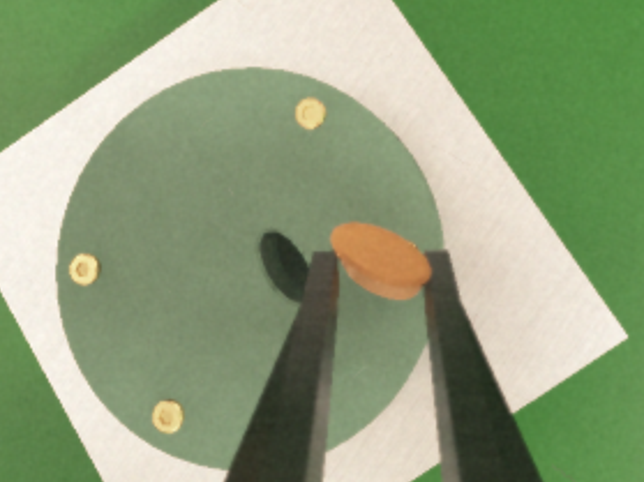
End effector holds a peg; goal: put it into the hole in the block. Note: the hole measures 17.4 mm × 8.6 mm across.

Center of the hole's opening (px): (285, 267)
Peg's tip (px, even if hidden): (380, 275)
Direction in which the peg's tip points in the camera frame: [-0.02, 0.28, 0.96]
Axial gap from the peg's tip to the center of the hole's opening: 0.36 cm
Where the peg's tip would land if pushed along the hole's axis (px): (383, 274)
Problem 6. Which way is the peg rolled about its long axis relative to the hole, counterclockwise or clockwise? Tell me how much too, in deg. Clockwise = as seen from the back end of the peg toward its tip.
32 deg counterclockwise
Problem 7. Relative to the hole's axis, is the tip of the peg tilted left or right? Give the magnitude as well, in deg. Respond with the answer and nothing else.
8 deg left
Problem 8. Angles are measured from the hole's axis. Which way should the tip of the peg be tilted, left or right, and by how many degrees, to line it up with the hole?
Right, 8 degrees
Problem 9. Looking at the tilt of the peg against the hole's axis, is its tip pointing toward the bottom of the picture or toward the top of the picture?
Down
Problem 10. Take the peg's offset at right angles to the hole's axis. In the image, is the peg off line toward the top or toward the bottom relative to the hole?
Toward the bottom
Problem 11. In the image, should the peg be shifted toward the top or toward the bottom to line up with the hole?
Toward the top
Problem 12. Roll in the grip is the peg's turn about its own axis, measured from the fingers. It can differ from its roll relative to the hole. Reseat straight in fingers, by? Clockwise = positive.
-25°
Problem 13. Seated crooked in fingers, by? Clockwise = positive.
+25°
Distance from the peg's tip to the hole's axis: 2.12 cm
